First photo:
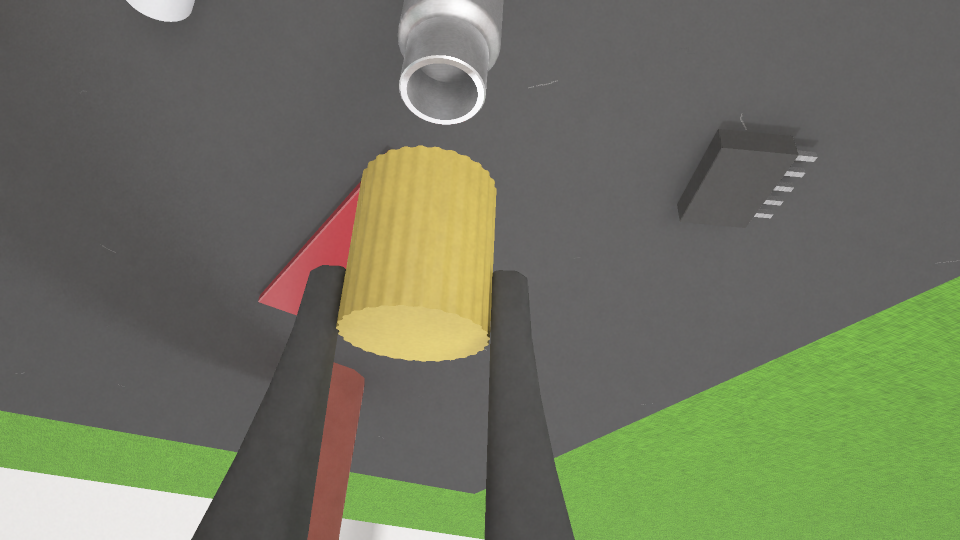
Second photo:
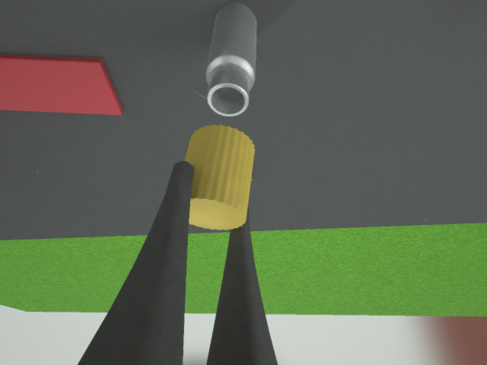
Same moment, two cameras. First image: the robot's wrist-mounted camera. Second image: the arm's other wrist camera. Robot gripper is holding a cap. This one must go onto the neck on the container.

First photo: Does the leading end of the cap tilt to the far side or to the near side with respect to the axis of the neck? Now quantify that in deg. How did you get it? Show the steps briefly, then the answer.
Leading end at (429,188)
20 mm back along its center line: (418,288)
If it were straight, that would be at (416,282)
The difference has a component of 6.3 px to the far side
At about 3.15 px/mm, that's 6.3 / 3.15 = 2.0 mm
Its rear end leans asin(2.0 / 20) = 6° that way, so its leading end points to the near side
Final answer: near side, 6°
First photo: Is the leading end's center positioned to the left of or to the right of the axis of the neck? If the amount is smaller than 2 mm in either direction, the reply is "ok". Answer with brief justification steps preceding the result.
Leading end at (429,188), neck at (442,93)
Gap along the axis ≈ 25.4 mm
Pushed straight on, it lands at (442,94)
Its miss has a component of 0.1 px right
Scale that way ≈ 4.92 px/mm
Offset = 0.1 / 4.92 = 0.0 mm
Final answer: ok
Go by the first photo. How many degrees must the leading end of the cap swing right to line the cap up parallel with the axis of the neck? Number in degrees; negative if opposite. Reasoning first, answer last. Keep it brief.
Leading end at (429,188)
20 mm back along its center line: (418,288)
If it were straight, that would be at (416,282)
The difference has a component of 3.0 px right
At about 6.12 px/mm, that's 3.0 / 6.12 = 0.5 mm
Its rear end leans asin(0.5 / 20) = 1° that way, so its leading end points left
Final answer: 1
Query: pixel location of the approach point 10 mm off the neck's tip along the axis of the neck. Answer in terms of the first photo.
(437,127)
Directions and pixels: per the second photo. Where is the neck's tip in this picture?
(227,101)
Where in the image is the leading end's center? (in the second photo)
(222,146)
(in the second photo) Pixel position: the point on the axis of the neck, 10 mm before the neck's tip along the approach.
(226,117)
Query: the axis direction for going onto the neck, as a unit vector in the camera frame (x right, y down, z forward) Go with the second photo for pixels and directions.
[0.04, -0.82, 0.56]
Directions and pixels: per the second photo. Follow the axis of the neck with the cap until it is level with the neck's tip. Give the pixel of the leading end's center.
(227,101)
